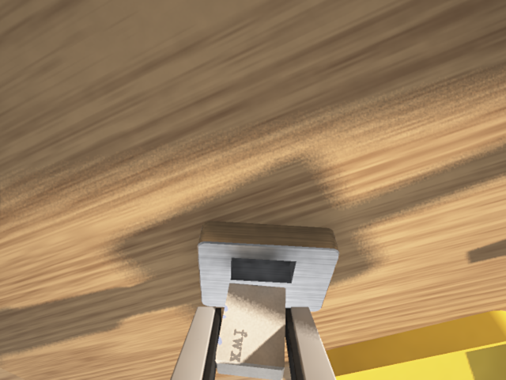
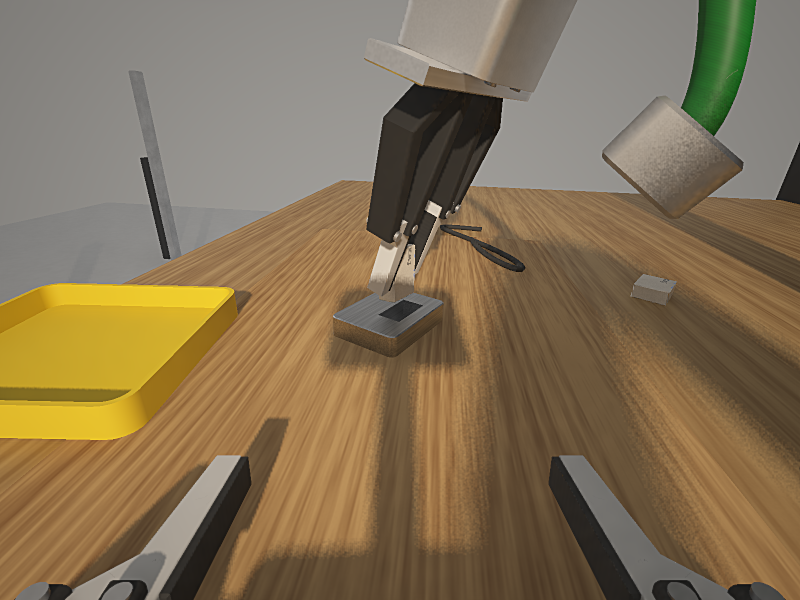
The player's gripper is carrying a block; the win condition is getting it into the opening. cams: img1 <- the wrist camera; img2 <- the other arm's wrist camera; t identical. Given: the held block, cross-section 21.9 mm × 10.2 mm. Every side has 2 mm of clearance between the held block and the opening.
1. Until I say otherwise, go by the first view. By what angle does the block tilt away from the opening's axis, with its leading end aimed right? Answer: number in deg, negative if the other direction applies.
4.8
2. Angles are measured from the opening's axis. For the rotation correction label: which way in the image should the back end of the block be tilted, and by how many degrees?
Right, 4.8°
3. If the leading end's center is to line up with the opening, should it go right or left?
Right
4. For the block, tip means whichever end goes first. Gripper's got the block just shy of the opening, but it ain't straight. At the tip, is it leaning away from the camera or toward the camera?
Toward
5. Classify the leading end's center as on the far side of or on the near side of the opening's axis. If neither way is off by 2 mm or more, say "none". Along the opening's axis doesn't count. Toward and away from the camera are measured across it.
Far side
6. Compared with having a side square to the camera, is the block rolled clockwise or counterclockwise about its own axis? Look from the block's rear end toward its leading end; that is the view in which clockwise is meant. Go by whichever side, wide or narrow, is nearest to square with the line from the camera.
Counterclockwise
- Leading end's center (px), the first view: [257, 291]
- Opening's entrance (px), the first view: [262, 271]
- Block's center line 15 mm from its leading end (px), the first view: [253, 328]
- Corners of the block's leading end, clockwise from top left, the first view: [231, 282], [284, 287], [282, 299], [232, 295]
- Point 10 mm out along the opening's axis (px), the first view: [262, 292]
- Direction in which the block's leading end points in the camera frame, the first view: [0.10, -0.63, 0.77]
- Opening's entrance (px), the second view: [401, 310]
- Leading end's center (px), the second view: [396, 296]
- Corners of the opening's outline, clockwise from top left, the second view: [377, 314], [403, 299], [423, 305], [399, 321]
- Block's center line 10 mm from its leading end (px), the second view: [397, 279]
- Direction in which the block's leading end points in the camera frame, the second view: [-0.02, 0.95, 0.32]
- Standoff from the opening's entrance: 7 mm
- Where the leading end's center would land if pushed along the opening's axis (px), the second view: [396, 307]
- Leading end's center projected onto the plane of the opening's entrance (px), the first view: [257, 277]
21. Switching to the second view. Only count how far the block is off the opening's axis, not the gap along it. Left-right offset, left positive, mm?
3 mm
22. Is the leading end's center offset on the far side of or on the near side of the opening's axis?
Far side
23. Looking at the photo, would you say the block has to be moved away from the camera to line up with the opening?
No
